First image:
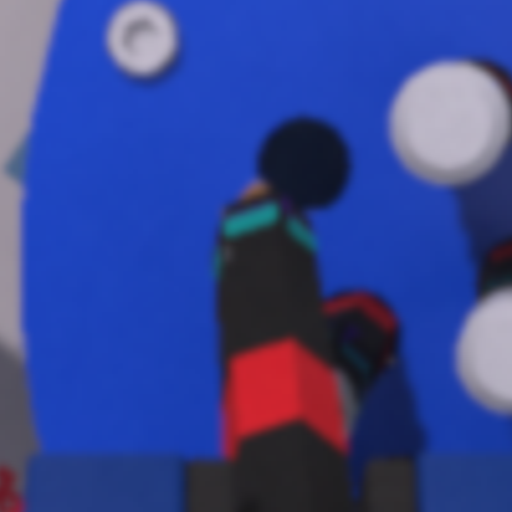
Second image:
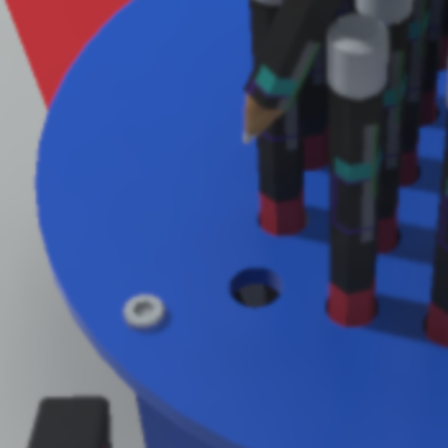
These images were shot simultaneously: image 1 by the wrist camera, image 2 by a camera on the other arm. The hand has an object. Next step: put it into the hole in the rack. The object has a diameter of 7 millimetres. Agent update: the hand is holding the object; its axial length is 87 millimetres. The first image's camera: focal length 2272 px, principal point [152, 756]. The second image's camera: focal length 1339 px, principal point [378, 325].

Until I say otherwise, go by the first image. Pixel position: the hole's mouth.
[303, 166]
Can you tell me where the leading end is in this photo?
[256, 185]
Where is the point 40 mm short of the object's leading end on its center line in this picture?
[284, 451]
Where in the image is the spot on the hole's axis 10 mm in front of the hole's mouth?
[290, 171]
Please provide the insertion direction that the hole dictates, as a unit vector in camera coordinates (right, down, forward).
[0.17, -0.29, 0.94]
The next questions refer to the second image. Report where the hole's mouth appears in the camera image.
[255, 287]
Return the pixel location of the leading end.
[246, 141]
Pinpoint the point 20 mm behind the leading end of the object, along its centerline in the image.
[297, 30]
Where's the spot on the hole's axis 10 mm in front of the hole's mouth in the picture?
[252, 240]
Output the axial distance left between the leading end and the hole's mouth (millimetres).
29.2 mm
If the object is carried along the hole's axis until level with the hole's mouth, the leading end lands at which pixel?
[255, 289]
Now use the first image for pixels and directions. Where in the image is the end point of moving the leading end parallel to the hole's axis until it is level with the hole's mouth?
[299, 168]
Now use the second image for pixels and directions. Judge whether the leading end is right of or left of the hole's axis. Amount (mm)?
left, 0.1 mm
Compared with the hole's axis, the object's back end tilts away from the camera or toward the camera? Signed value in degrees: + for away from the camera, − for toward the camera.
-4.0
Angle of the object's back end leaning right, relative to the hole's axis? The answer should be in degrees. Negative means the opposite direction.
20.2
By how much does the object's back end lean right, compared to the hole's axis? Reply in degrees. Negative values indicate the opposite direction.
20.2
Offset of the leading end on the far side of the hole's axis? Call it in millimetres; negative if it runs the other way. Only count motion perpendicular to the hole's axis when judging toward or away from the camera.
-0.4
